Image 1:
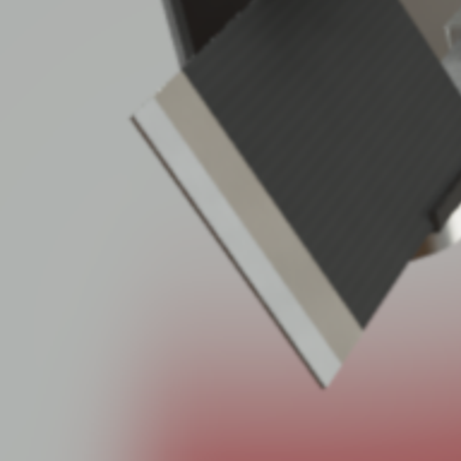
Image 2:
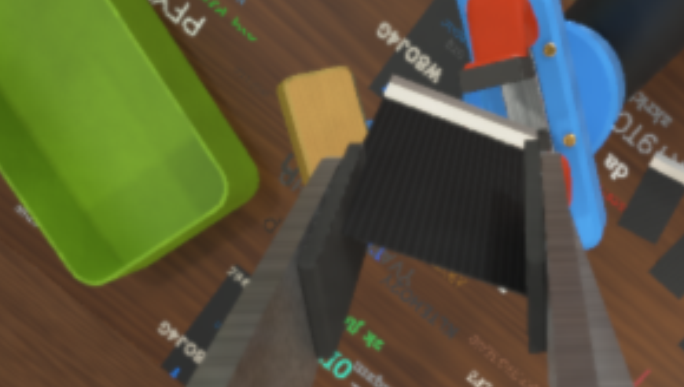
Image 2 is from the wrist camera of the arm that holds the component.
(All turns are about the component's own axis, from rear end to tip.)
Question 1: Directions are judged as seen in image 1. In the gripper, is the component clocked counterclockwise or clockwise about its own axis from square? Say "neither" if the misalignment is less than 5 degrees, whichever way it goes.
counterclockwise

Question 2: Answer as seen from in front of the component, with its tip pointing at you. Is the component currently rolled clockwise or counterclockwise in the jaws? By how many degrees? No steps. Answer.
counterclockwise, 23 degrees
